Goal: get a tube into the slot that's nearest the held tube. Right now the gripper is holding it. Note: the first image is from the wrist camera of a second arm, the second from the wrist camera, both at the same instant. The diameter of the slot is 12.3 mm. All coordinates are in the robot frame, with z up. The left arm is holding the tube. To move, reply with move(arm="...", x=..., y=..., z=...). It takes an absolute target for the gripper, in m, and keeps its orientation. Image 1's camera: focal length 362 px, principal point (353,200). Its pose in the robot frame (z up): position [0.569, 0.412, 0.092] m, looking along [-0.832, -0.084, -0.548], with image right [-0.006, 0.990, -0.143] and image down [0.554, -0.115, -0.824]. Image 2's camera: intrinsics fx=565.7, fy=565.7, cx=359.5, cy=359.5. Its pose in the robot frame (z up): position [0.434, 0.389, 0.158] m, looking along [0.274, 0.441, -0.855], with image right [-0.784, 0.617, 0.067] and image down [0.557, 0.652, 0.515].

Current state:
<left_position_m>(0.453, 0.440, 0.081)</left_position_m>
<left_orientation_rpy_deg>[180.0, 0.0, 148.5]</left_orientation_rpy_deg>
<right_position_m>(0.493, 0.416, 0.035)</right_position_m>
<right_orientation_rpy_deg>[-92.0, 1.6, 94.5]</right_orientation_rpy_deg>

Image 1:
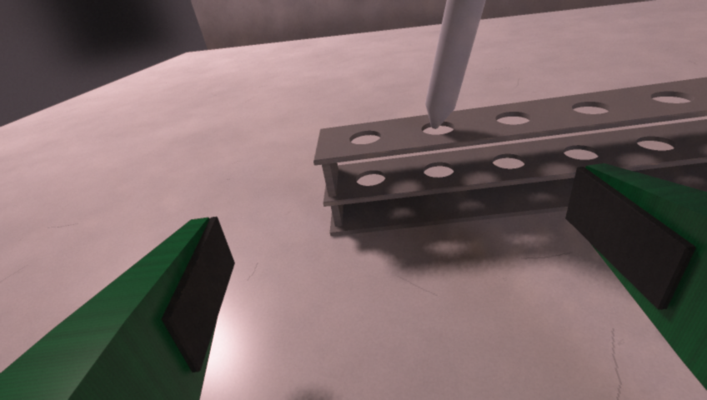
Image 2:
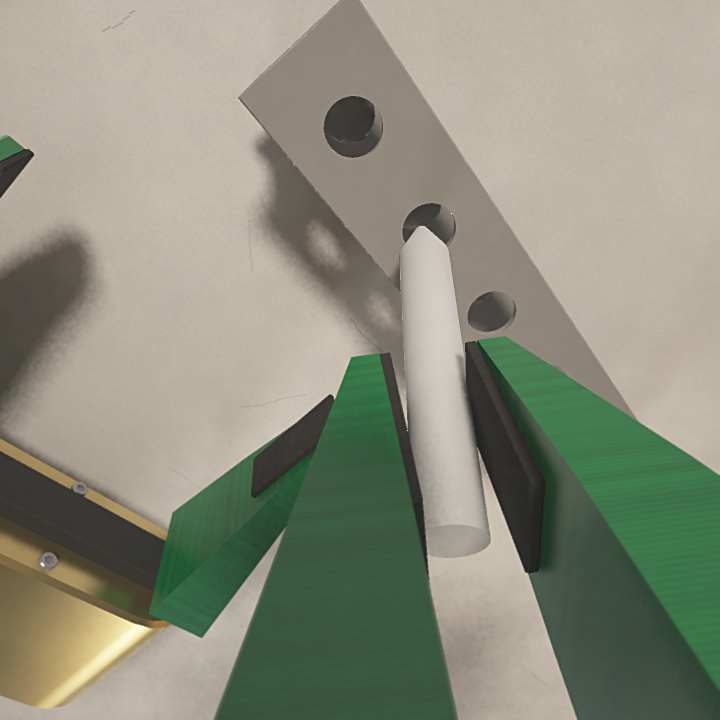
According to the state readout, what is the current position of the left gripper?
(0.453, 0.440, 0.081)
